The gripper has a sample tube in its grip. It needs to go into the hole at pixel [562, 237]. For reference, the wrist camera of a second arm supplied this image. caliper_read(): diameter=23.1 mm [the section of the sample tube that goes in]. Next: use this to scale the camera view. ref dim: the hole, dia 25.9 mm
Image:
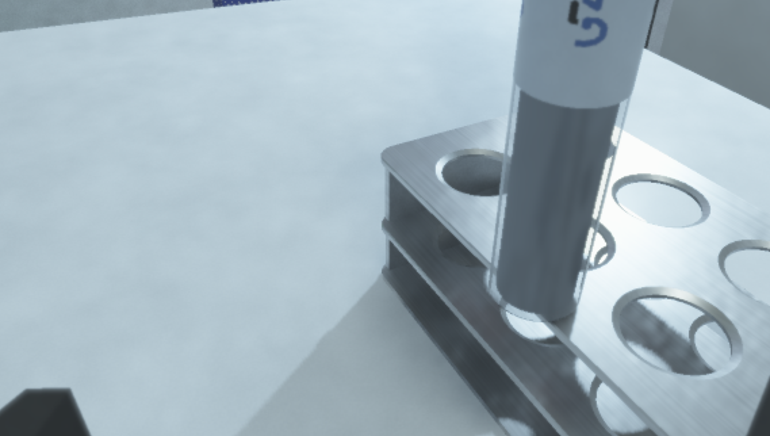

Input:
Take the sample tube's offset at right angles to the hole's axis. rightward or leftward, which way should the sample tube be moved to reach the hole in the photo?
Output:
rightward
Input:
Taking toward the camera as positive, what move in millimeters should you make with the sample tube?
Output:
-24.9 mm
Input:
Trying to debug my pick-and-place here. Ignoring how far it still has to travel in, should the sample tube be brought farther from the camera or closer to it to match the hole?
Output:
Farther
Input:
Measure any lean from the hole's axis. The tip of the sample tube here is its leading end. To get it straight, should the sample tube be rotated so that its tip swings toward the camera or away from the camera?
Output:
Toward the camera
